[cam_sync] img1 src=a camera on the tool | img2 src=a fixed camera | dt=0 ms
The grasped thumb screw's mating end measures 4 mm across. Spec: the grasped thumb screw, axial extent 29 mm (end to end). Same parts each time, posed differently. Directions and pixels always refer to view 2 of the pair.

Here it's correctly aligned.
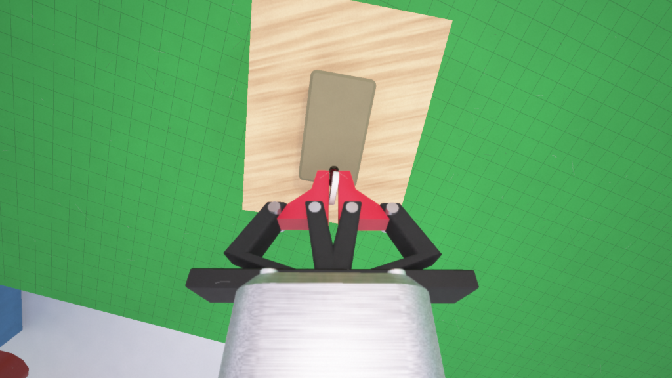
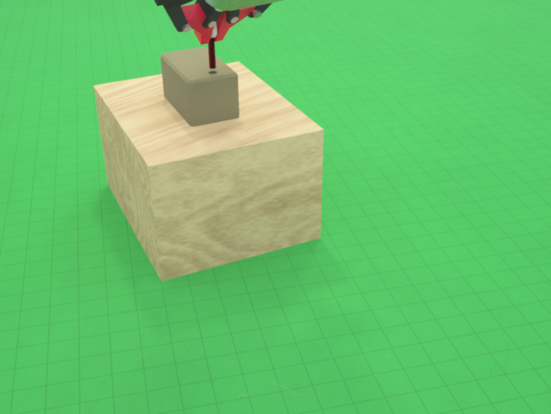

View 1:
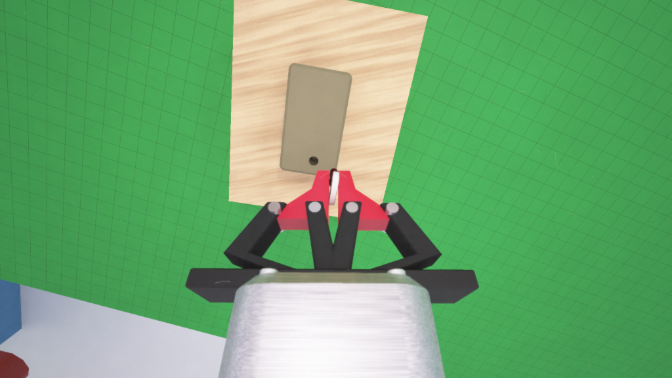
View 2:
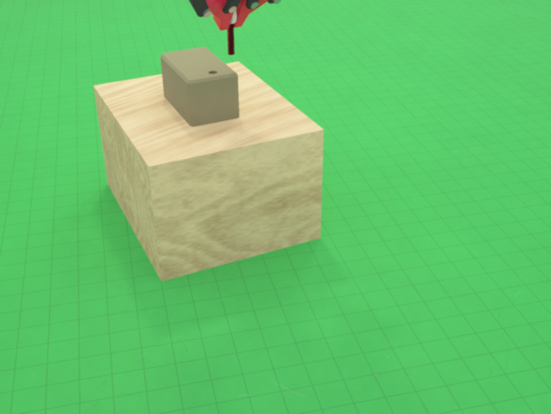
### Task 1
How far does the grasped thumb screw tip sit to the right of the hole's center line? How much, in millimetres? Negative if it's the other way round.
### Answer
11.0
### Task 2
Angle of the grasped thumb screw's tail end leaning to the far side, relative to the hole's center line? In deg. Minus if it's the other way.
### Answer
-1
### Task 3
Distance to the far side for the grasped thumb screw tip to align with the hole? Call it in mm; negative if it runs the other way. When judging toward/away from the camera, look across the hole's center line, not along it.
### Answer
-2.7
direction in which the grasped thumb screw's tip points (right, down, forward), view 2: [0.00, 0.85, 0.52]
